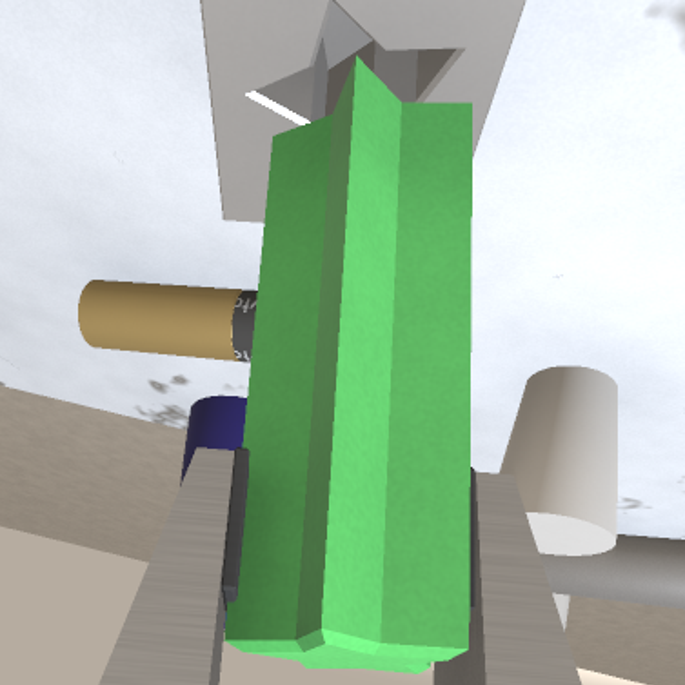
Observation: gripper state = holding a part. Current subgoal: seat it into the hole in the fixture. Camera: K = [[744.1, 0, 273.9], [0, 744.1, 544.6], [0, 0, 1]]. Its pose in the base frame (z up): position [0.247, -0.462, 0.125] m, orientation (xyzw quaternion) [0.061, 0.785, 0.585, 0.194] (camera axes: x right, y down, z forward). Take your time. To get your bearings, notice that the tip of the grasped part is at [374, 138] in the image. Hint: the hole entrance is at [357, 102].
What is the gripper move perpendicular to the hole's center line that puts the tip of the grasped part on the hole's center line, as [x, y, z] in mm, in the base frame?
[3.7, 2.9, 0.4]

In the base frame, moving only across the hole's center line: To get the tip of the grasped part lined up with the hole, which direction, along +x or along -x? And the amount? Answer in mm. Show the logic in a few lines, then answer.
Move right ≈ -2.8 mm, along [-0.95, 0.26, -0.15]
Move farther from the camera ≈ 3.8 mm, along [0.27, 0.96, -0.01]
x: -2.8 × -0.95 + 3.8 × 0.27 = 3.7 mm
Answer: 3.7 mm +x

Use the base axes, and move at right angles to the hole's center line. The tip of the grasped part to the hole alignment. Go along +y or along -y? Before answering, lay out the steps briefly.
Move right ≈ -2.8 mm, along [-0.95, 0.26, -0.15]
Move farther from the camera ≈ 3.8 mm, along [0.27, 0.96, -0.01]
y: -2.8 × 0.26 + 3.8 × 0.96 = 2.9 mm
Answer: +y

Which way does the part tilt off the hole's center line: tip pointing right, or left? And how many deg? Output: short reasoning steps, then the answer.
Tip at [374, 138]
50 mm back along its center line: [358, 450]
If it were straight, that would be at [355, 453]
The difference has a component of 2.8 px right
At about 7.68 px/mm, that's 2.8 / 7.68 = 0.4 mm
Its tail end leans asin(0.4 / 50) = 0° that way
Answer: 0°

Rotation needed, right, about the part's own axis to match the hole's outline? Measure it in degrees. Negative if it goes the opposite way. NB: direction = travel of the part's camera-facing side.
-2

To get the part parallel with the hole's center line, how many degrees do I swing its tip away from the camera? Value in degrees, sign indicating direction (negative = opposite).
-1

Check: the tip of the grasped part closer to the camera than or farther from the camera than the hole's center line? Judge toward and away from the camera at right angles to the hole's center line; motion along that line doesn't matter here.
closer

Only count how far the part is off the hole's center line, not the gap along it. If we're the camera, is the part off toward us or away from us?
toward us

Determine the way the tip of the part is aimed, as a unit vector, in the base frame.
[0.16, -0.03, -0.99]
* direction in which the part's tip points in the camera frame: [0.08, -0.96, 0.27]
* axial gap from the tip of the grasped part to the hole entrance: 10.5 mm
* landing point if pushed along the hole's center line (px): [377, 81]
